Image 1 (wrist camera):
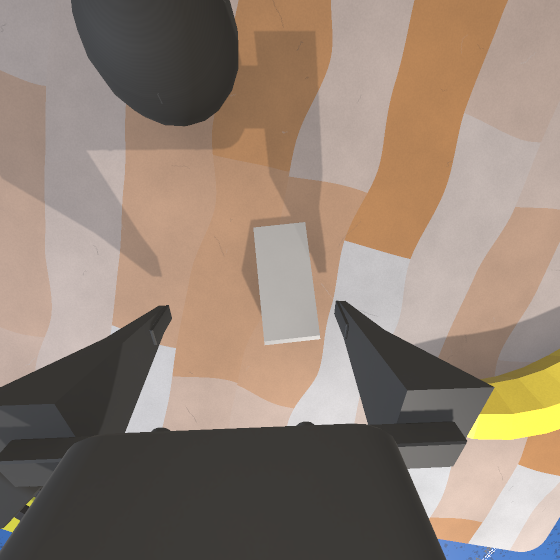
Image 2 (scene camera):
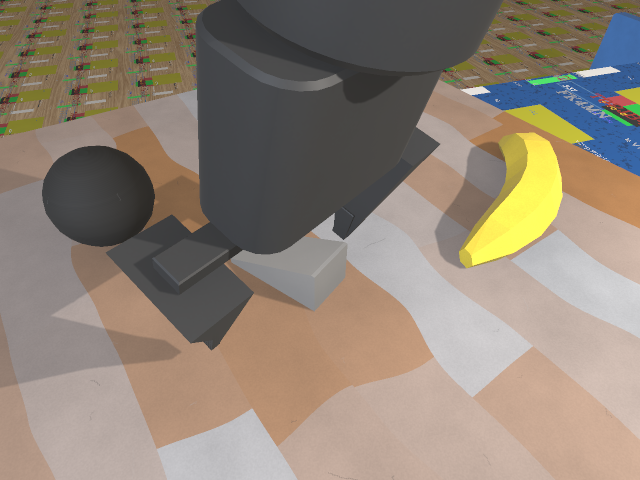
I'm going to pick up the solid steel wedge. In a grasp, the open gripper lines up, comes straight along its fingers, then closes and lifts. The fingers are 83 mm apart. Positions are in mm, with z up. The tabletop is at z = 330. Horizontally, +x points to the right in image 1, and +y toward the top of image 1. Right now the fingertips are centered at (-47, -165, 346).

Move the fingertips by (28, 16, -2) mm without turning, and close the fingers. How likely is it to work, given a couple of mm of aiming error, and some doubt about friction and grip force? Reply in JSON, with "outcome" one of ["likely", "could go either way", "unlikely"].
{"outcome": "could go either way"}
